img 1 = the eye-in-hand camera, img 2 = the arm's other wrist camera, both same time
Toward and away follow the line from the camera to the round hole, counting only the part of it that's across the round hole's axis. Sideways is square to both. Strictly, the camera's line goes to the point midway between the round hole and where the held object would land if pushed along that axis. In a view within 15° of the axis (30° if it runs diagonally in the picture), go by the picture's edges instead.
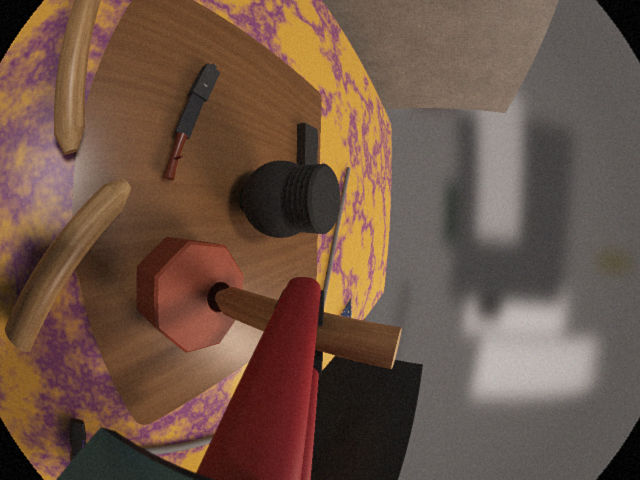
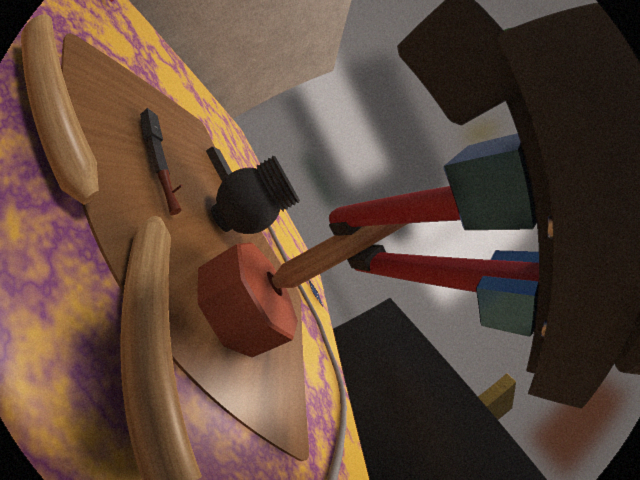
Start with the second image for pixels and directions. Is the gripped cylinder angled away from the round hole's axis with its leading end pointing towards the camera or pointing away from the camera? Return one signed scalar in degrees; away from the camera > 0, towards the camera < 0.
0

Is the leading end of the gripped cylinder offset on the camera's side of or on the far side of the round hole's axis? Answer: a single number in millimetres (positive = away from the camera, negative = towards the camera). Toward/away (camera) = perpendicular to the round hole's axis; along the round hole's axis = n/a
0.0
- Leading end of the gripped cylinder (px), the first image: [220, 297]
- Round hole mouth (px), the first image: [219, 297]
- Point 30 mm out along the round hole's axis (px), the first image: [257, 311]
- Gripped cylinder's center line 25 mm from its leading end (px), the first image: [250, 308]
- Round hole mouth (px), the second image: [274, 283]
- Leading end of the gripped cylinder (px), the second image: [274, 283]
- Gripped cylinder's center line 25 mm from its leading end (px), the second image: [308, 264]
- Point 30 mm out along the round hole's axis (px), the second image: [315, 261]
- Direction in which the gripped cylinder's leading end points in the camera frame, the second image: [-0.88, 0.48, 0.01]
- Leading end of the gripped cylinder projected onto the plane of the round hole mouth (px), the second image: [274, 283]
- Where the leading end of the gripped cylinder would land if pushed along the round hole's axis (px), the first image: [219, 297]
